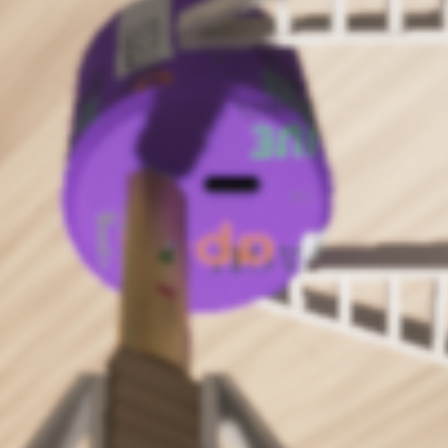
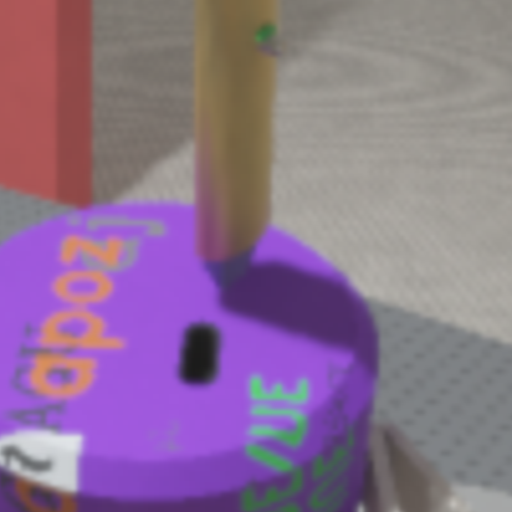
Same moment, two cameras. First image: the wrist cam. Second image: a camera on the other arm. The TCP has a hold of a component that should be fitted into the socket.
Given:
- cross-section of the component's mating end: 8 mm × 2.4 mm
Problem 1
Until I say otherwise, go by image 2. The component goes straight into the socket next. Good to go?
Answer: No. Twist the component 30° anticlockwise, as seen from its tail end. Move the component 0.0027 m to the left and 0.0115 m toward the viewer. Then push it straight in.

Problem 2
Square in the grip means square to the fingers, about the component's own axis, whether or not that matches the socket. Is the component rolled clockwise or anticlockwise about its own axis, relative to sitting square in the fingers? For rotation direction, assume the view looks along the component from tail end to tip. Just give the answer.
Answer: clockwise
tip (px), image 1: (157, 173)
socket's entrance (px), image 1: (232, 184)
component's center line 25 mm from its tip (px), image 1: (155, 264)
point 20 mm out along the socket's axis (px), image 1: (240, 254)
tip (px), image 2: (231, 277)
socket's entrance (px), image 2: (200, 353)
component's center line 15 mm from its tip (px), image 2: (234, 145)
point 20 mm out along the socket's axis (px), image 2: (203, 167)
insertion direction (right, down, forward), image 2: [0.01, 0.68, 0.73]
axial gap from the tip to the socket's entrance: 0.0002 m
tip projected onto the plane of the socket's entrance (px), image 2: (231, 278)
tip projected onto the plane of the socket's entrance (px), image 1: (157, 172)

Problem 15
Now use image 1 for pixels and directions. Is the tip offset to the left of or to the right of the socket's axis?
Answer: left

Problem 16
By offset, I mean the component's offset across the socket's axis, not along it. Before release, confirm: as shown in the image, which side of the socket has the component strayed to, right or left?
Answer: Left

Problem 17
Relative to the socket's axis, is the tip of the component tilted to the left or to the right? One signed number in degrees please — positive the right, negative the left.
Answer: +1

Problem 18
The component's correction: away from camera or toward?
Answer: Away from the camera.

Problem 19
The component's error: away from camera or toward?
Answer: Toward the camera.

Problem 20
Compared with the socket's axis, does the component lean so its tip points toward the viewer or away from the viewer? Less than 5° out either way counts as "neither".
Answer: neither
